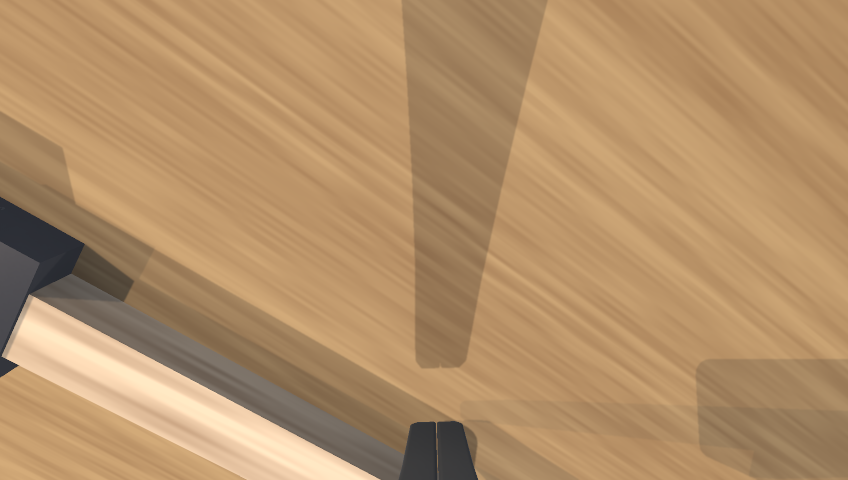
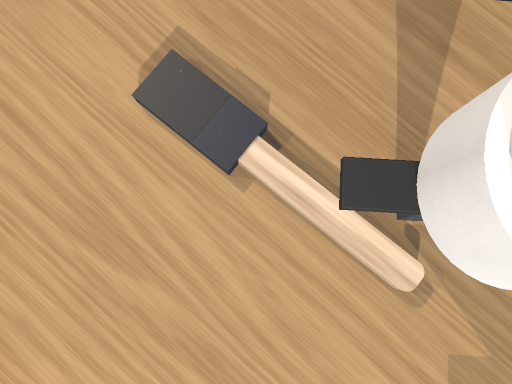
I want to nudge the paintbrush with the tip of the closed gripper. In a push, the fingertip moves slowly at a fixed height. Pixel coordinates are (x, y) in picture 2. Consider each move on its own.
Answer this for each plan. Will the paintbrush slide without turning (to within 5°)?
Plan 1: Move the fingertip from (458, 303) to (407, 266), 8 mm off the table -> Yes.
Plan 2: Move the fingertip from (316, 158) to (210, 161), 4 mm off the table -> Yes.
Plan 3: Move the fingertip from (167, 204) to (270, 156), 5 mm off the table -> Yes.
